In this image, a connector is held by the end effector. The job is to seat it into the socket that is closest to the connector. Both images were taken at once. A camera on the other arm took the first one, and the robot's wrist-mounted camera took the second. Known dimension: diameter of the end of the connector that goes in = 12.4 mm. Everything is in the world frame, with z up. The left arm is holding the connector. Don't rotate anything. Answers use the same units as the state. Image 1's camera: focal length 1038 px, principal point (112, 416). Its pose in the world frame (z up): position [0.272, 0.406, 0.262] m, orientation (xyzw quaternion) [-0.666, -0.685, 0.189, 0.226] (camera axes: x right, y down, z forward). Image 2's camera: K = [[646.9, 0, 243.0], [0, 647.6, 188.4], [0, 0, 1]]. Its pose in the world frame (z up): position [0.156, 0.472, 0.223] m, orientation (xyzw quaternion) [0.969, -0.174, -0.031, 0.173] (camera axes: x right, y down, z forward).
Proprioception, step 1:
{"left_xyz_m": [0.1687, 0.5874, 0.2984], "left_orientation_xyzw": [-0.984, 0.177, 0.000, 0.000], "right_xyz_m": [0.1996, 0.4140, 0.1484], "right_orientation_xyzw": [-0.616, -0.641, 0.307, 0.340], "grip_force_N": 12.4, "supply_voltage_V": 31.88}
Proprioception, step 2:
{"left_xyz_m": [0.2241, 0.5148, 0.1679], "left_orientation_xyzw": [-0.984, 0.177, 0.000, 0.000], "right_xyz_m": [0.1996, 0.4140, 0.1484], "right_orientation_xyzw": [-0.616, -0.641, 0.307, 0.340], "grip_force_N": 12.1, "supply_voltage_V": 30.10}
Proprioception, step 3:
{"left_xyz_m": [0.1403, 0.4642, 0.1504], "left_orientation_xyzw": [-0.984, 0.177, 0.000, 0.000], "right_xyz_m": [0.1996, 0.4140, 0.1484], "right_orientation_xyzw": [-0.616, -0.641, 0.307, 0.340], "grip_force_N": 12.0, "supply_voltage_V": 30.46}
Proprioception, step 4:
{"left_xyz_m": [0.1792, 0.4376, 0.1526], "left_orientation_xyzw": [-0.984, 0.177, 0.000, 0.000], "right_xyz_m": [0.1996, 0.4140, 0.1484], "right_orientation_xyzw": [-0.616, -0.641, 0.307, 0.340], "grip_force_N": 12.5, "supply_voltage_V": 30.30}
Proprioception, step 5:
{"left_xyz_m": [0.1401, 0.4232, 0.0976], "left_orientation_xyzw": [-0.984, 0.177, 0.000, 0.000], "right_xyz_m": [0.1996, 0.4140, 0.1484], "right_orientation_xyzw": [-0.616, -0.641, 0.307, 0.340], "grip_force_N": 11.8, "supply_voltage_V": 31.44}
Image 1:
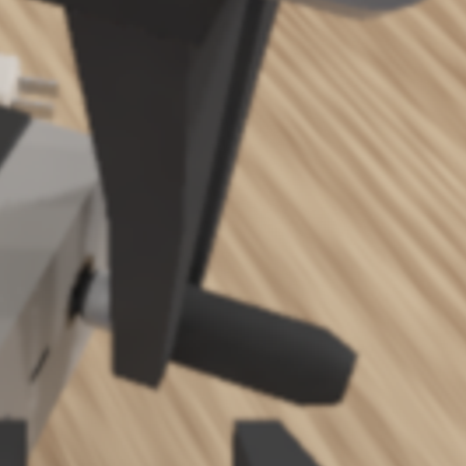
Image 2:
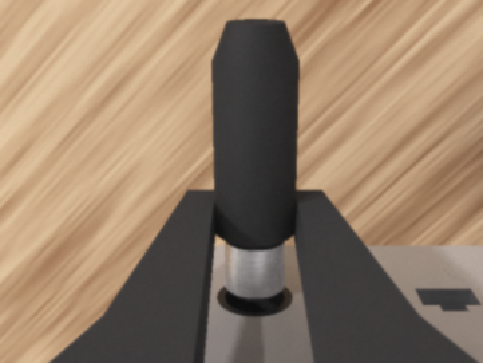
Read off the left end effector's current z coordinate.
0.0976
